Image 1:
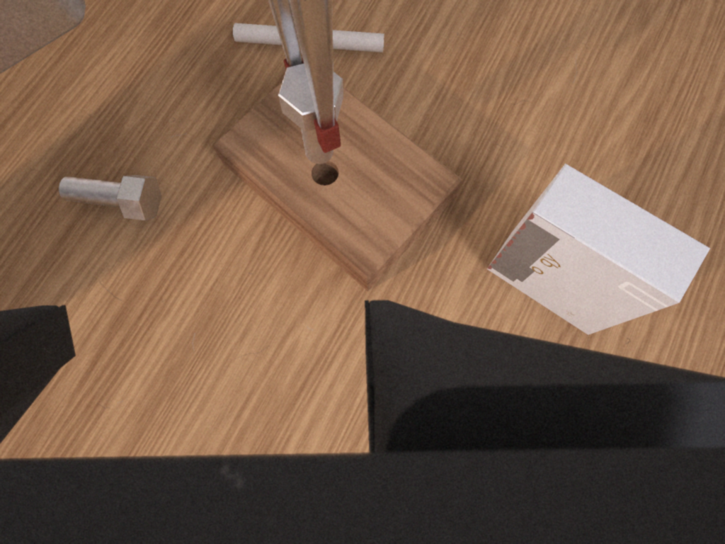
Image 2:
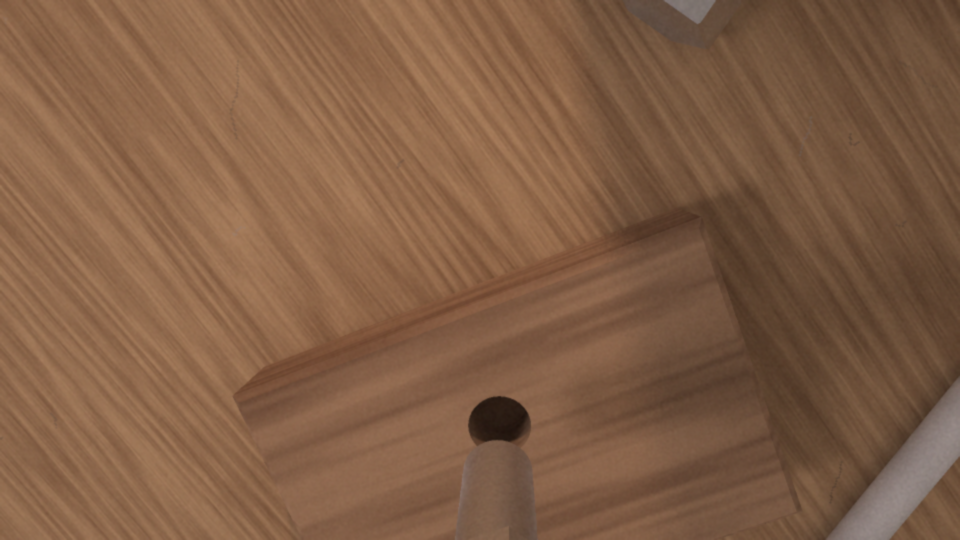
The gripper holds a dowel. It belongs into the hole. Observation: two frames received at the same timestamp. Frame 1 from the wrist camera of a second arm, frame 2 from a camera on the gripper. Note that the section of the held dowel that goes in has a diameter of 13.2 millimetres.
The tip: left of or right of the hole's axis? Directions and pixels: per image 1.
Left
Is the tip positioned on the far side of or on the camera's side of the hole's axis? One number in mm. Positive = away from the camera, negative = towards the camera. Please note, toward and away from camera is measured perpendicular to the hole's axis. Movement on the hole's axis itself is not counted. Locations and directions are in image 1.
-0.4
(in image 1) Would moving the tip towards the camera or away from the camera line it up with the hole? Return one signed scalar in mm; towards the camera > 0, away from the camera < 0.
-0.4
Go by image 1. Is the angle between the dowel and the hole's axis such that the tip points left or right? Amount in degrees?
2.2° left
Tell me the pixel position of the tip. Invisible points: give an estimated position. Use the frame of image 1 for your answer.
[319, 152]
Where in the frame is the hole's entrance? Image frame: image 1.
[325, 172]
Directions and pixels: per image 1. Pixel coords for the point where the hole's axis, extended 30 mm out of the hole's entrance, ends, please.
[318, 142]
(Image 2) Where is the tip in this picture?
[497, 468]
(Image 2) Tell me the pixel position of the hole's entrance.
[499, 426]
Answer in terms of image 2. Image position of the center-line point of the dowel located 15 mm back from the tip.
[496, 514]
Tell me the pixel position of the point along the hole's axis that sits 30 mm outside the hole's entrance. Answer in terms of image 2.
[498, 495]
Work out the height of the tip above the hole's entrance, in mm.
21.3
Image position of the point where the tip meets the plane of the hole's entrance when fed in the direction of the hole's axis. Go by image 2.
[498, 422]
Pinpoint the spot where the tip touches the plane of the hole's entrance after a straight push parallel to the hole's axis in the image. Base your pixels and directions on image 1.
[323, 173]
